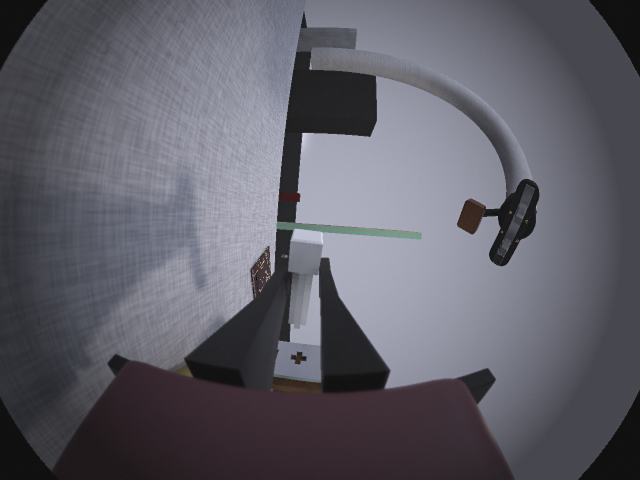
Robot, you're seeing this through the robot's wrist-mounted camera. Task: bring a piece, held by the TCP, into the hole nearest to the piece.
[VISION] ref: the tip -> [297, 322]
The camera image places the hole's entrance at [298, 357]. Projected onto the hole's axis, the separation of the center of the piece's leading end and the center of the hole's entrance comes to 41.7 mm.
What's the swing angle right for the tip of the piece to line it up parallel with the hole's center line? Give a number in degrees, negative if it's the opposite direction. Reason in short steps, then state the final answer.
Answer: Tip at [297, 322]
50 mm back along its center line: [304, 262]
If it were straight, that would be at [297, 261]
The difference has a component of 7.2 px right
At about 1.66 px/mm, that's 7.2 / 1.66 = 4.3 mm
Its tail end leans asin(4.3 / 50) = 5° that way, so its tip points left
Final answer: +5
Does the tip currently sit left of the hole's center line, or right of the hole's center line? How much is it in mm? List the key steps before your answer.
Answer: Tip at [297, 322], hole at [298, 357]
Gap along the axis ≈ 41.7 mm
Pushed straight in, it lands at [298, 357]
Its miss has a component of 0.5 px left
Scale that way ≈ 1.2 px/mm
Offset = 0.5 / 1.2 = 0.4 mm
Final answer: Left, 0.4 mm
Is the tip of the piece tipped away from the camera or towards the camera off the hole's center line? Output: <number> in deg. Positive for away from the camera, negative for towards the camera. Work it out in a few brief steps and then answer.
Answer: If it were straight, the piece would be seen about 47° from end-on
It's seen about 45° from end-on
Its tail end leans 47 - 45 = 2° towards the camera, so its tip points away from the camera
Final answer: +2
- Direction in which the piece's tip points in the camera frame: [-0.13, 0.92, 0.36]
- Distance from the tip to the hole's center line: 0.6 mm
